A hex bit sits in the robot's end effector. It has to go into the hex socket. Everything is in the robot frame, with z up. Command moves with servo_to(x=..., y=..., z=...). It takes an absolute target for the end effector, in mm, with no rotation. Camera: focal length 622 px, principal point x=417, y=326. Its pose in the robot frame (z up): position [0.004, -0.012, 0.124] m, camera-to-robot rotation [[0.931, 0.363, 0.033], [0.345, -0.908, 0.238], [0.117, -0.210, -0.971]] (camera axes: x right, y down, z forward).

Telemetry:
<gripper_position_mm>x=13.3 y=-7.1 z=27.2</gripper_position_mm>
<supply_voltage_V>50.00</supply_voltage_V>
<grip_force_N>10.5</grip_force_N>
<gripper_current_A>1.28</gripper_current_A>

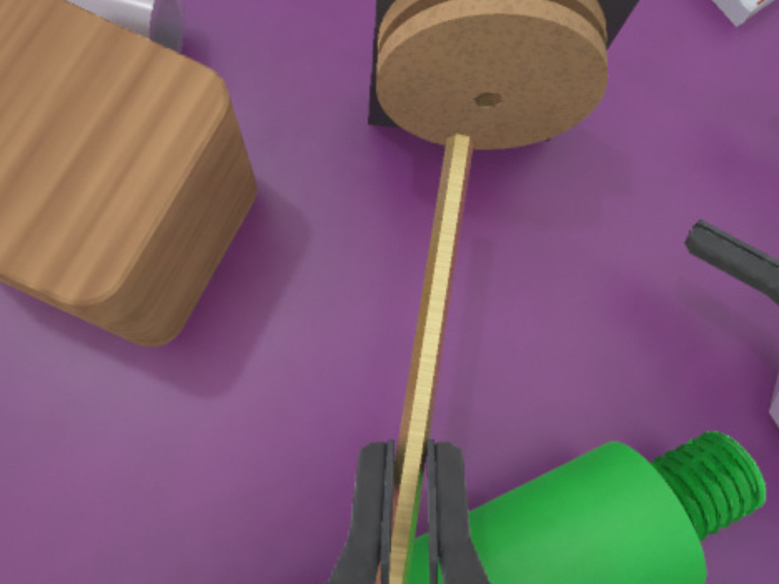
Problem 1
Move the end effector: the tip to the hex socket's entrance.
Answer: servo_to(x=15.4, y=2.8, z=26.2)
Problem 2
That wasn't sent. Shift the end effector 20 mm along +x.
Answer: servo_to(x=33.3, y=-7.1, z=27.2)
